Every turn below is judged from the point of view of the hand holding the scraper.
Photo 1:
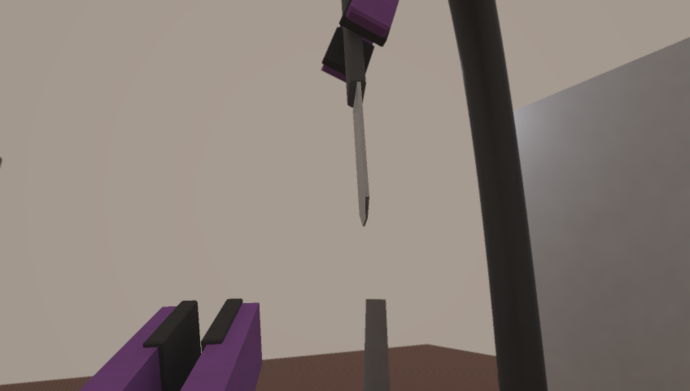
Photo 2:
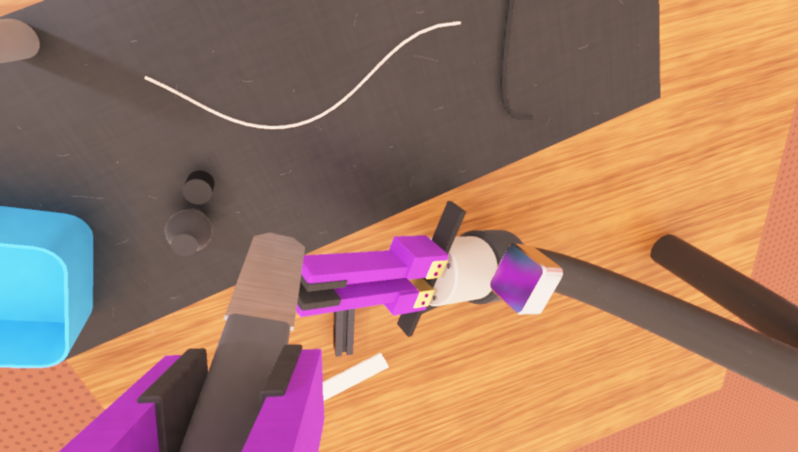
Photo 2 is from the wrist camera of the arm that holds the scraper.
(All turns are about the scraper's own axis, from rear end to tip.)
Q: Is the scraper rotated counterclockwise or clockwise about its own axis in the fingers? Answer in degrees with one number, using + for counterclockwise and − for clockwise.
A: -18
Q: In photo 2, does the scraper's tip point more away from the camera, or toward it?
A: Away
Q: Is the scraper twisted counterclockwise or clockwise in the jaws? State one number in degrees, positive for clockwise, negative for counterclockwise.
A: 18
